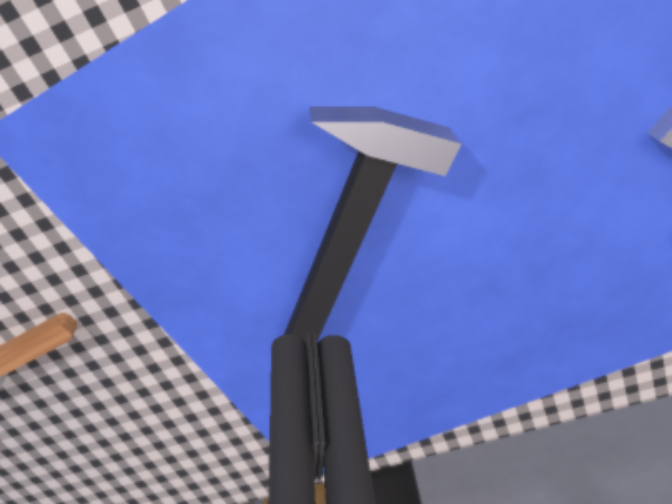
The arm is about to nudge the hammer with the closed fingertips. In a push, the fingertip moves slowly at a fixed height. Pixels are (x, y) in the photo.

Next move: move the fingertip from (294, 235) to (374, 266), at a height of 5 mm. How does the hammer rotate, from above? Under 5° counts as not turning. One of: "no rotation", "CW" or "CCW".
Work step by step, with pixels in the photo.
In the photo, it goes mostly right.
The center of mass is at (385, 153). Projected to the push's height, it's at (383, 149).
The push's line passes below the center of mass.
Pushing right, below the center of mass, turns it counterclockwise.
Answer: CCW
